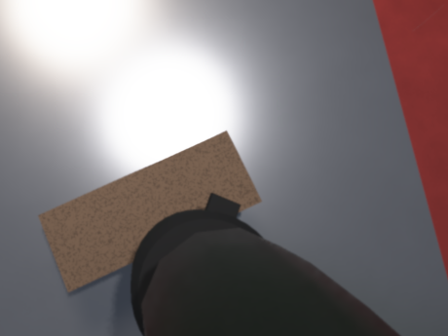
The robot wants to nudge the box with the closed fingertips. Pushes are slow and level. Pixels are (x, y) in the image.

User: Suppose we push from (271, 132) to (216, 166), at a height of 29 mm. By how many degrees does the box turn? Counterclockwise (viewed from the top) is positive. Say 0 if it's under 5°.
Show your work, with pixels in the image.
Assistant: In the image, it goes mostly left.
The center of mass is at (148, 207).
The push's line passes through the center of mass.
Pushing left, through the center of mass, slides it with almost no turn.
Answer: 0
